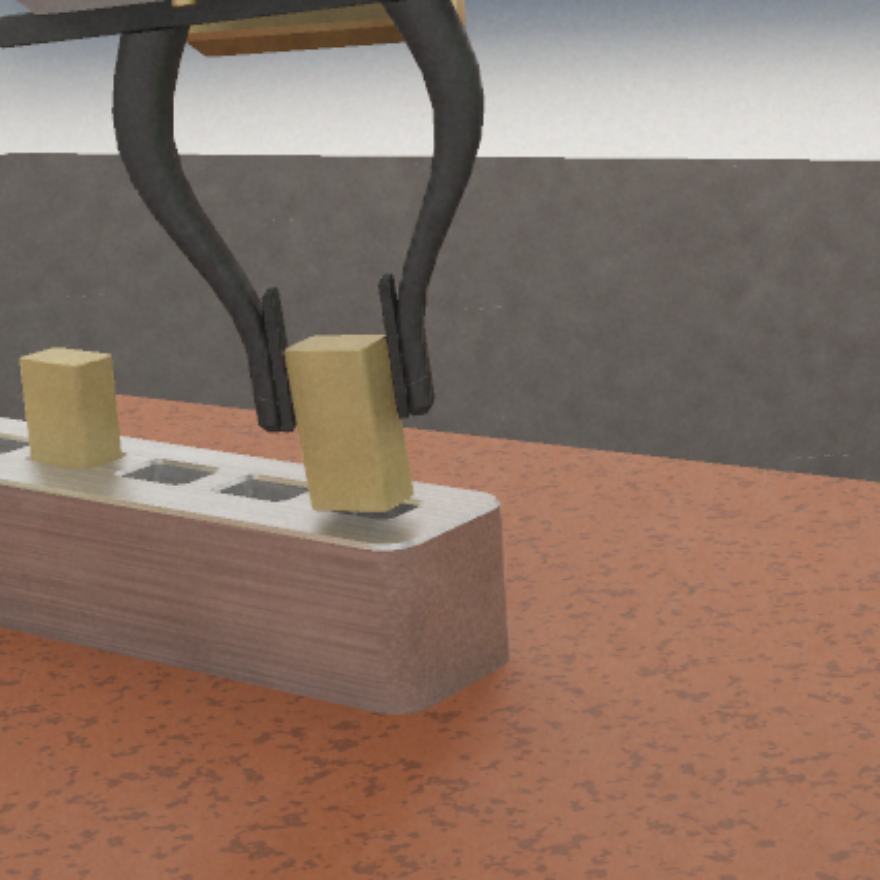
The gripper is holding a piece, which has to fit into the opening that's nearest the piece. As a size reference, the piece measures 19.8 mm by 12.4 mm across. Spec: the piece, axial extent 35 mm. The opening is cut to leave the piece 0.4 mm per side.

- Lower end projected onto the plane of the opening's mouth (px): (364, 513)
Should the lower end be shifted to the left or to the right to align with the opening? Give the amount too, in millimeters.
1.1 mm right
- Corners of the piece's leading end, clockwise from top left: (308, 511), (339, 491), (417, 493), (387, 512)
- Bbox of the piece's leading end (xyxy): [308, 491, 417, 512]
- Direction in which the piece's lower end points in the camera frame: [0.13, 0.96, 0.26]
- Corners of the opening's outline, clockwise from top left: (312, 506), (351, 490), (425, 502), (386, 519)
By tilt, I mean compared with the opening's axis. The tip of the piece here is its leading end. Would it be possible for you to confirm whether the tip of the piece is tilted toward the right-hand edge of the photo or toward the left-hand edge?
It is tilted toward the right-hand edge.
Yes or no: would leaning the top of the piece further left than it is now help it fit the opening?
no
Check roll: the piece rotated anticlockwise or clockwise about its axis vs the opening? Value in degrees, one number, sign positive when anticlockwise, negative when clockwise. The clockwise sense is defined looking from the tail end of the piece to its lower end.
+8
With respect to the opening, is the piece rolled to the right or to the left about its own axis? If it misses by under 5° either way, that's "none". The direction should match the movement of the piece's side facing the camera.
Right
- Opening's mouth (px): (368, 504)
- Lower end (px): (363, 502)
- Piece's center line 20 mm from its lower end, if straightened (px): (356, 411)
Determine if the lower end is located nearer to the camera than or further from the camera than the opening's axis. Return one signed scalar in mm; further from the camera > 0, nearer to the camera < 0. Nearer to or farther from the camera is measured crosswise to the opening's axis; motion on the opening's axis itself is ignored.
-6.5
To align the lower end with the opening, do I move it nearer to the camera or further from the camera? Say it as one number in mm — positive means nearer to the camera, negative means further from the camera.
-6.5
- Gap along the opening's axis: 2.6 mm
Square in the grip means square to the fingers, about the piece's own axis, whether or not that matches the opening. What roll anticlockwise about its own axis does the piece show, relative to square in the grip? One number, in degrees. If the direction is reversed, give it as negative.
-26
